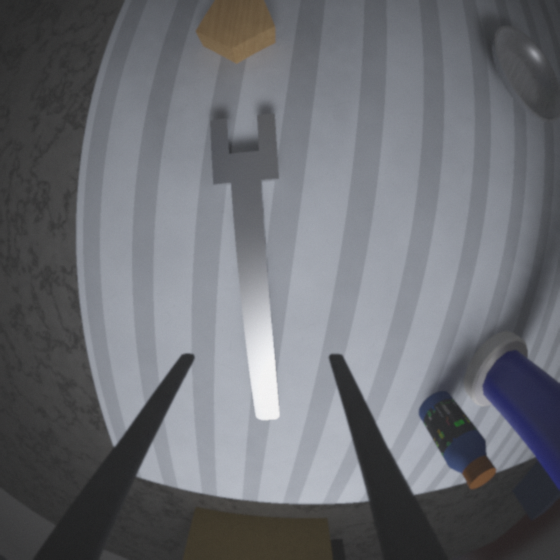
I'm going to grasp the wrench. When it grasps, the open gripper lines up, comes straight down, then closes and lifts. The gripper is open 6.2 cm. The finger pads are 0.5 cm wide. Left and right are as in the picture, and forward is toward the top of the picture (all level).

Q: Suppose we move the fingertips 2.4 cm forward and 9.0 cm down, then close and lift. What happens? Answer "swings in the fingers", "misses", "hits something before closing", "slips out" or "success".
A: success
